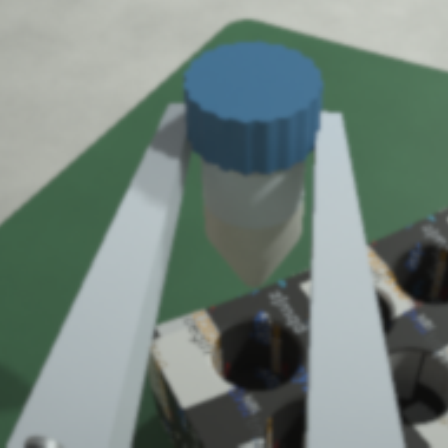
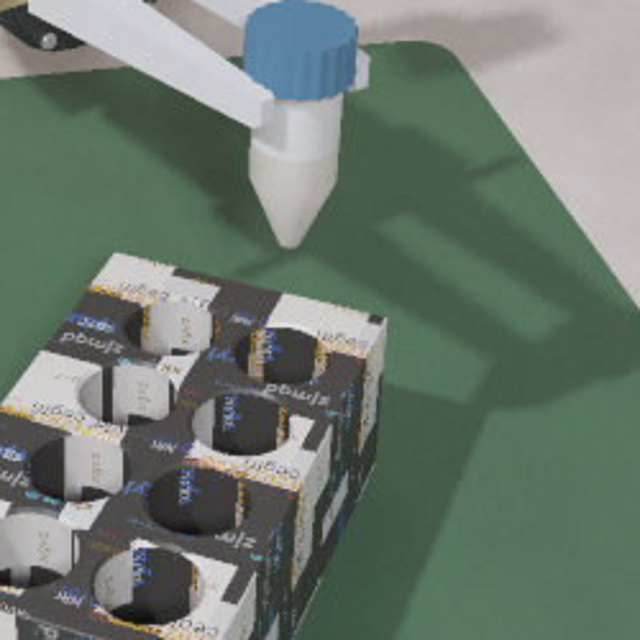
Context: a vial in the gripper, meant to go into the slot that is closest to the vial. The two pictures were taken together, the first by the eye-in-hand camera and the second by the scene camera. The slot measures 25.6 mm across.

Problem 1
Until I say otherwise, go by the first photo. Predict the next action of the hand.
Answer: It's lined up and straight, so slide it straight in.
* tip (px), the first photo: (253, 278)
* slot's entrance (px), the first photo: (256, 353)
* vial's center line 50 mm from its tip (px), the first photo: (253, 131)
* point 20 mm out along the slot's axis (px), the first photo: (255, 313)
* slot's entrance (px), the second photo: (282, 352)
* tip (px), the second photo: (289, 241)
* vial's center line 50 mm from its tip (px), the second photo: (298, 74)
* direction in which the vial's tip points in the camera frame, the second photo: [-0.04, 0.91, 0.41]
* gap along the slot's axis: 0.0351 m
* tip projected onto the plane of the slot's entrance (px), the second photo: (282, 352)
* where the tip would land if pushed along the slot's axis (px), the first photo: (255, 353)
